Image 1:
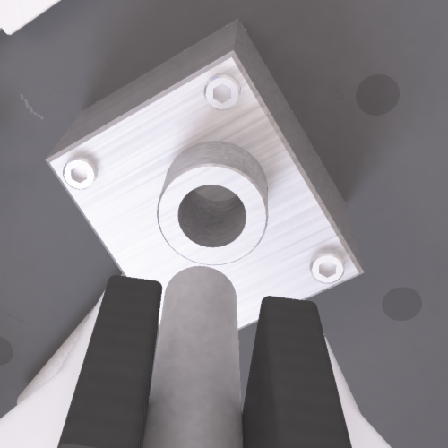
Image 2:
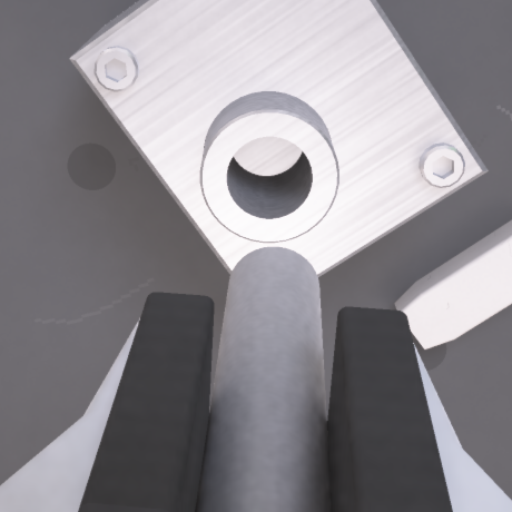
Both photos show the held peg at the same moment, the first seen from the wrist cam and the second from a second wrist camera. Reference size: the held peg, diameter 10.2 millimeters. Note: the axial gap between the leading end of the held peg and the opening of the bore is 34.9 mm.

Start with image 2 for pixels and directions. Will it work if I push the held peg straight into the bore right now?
Not yet. Swing the held peg's back end 3° right and 2° towards the camera, pivoting on its leading end. Shift the held peg 2.5 mm towards the camera. Then guide it straight in.
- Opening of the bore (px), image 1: (211, 216)
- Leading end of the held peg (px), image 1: (200, 298)
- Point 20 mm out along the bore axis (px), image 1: (204, 266)
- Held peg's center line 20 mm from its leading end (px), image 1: (196, 377)
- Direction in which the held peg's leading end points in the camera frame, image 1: [0.10, -0.33, 0.94]
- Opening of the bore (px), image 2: (269, 178)
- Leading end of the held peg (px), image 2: (273, 288)
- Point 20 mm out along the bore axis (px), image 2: (272, 223)
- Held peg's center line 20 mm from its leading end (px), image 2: (269, 380)
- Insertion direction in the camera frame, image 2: [0.05, -0.29, 0.96]
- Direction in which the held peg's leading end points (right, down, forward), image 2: [0.10, -0.33, 0.94]
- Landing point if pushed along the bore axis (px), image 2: (268, 195)
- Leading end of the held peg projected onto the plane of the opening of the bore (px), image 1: (213, 203)
